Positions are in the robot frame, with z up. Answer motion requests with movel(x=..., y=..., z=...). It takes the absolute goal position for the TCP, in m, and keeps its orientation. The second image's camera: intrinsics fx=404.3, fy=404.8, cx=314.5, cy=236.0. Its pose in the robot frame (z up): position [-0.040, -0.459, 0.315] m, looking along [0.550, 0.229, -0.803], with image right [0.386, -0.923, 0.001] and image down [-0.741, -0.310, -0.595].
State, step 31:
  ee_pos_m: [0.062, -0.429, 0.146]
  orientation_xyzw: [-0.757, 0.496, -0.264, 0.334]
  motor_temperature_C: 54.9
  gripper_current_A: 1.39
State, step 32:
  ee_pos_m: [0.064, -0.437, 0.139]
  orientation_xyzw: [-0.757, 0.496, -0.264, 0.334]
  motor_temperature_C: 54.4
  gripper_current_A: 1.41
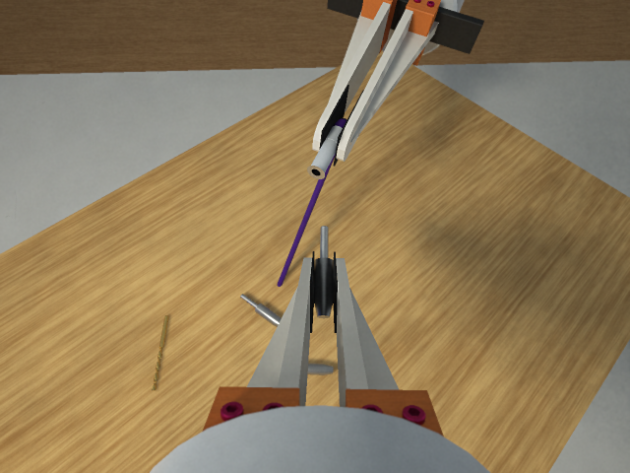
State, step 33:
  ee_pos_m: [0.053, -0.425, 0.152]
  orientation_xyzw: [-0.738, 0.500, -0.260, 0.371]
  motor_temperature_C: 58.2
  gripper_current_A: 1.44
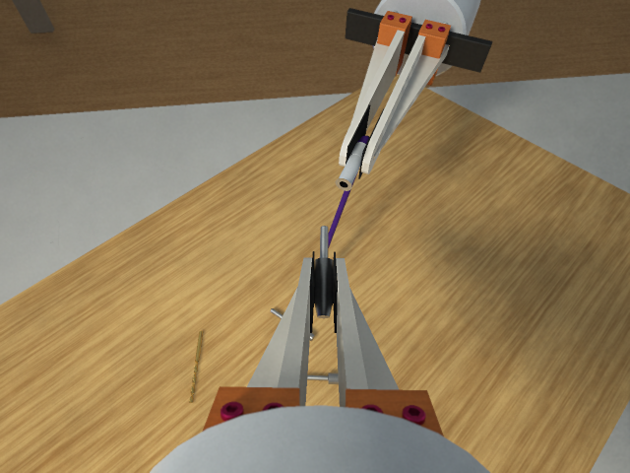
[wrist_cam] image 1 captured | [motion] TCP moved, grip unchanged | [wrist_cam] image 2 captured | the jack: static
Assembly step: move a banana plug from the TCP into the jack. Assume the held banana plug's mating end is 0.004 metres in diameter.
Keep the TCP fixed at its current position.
movel(x=0.053, y=-0.425, z=0.152)
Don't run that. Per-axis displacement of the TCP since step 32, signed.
[-0.011, 0.012, 0.013]
